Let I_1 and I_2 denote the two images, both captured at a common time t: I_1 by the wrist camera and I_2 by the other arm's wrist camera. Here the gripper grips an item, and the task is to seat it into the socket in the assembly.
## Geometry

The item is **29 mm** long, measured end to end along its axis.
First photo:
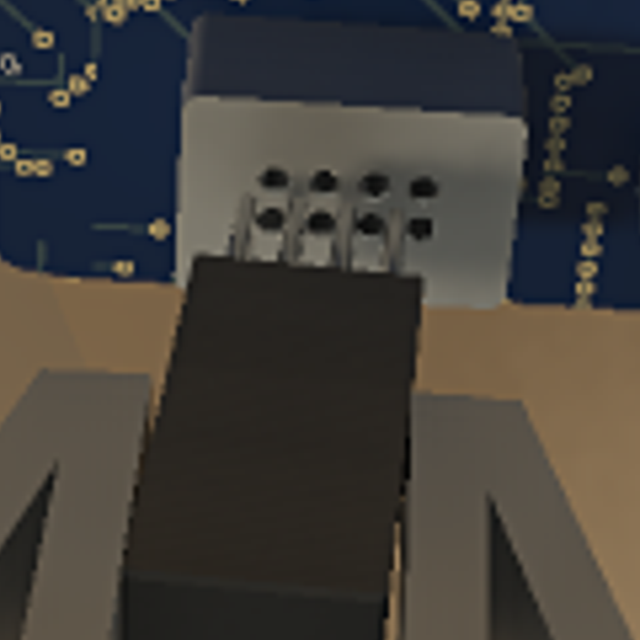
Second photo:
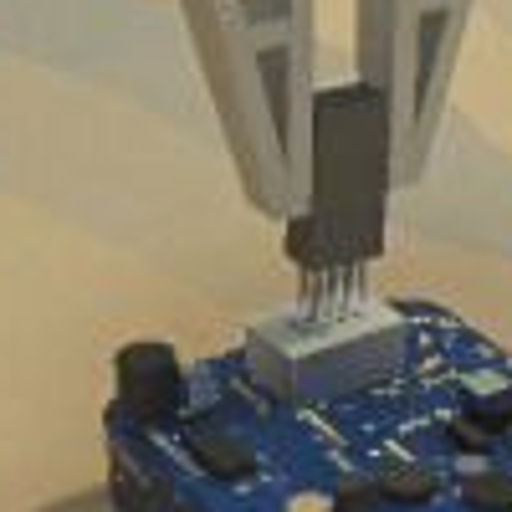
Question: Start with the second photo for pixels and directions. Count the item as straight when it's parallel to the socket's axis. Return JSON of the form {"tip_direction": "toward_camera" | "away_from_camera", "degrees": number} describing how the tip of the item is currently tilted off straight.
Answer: {"tip_direction": "toward_camera", "degrees": 2.5}
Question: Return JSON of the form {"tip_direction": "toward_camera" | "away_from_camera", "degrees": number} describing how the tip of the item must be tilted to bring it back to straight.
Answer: {"tip_direction": "away_from_camera", "degrees": 2.5}
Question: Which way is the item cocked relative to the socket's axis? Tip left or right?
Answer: Left
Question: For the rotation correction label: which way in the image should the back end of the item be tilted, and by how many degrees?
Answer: Left, 3.9°
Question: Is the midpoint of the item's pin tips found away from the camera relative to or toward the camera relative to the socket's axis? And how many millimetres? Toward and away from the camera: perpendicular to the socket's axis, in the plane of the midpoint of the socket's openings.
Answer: 1.0 mm away
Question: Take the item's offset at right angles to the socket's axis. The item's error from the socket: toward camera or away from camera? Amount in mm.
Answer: Away from camera, 1.0 mm.
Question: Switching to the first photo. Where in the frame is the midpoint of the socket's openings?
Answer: [348, 205]
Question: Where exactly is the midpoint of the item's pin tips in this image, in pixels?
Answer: [321, 228]
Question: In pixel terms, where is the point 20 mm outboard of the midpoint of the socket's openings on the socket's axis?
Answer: [343, 464]
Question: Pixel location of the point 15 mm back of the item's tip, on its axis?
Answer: [288, 418]
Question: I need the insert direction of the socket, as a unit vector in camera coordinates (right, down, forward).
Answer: [-0.05, -0.56, 0.83]
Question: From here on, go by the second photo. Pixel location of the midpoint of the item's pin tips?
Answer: [331, 304]
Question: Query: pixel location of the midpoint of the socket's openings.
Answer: [324, 319]
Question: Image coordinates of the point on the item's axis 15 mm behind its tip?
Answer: [336, 199]
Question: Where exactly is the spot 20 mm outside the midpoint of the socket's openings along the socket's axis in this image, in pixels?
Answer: [320, 182]
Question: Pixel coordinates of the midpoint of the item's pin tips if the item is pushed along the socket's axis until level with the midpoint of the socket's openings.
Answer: [332, 315]
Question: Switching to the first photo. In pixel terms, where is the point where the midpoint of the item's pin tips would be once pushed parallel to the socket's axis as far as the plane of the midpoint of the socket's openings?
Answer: [321, 209]
